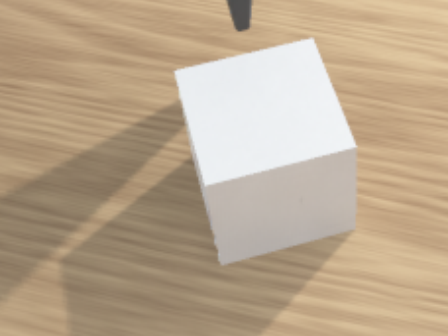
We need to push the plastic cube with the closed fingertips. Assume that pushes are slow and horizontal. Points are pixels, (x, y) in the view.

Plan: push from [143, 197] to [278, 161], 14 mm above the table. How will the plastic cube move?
It slides along with almost no turn.
